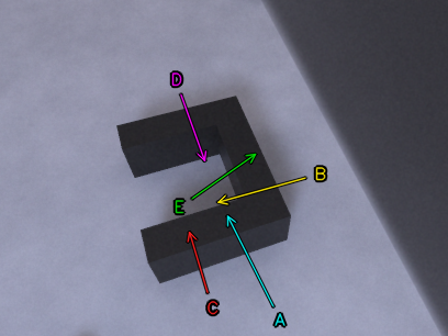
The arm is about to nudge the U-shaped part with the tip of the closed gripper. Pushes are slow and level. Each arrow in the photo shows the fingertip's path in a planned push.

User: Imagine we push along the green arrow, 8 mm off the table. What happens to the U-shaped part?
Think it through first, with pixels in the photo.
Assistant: The push goes from (192, 198) to (255, 154).
In the photo, it goes mostly right.
The center of mass is at (213, 178). Projected to the push's height, it's at (214, 185).
The push's line passes through the center of mass.
Pushing right, through the center of mass, slides it with almost no turn.
Answer: It slides along with almost no turn.
